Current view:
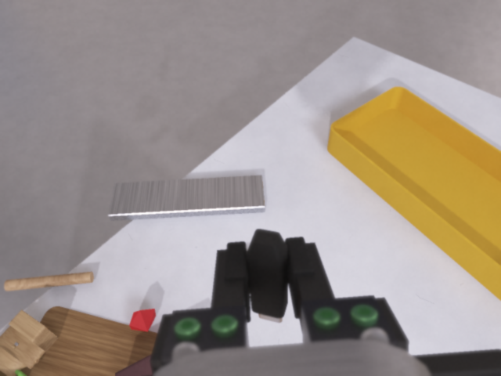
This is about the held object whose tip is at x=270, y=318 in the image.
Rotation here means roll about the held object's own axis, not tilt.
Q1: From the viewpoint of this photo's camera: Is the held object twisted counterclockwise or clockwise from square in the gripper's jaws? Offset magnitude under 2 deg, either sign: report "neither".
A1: Clockwise
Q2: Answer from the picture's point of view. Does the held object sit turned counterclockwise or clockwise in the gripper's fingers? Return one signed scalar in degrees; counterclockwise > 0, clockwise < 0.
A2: -20
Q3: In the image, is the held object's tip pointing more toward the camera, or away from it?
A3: Away
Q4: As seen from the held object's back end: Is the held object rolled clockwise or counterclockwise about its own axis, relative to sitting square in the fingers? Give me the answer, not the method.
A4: Clockwise
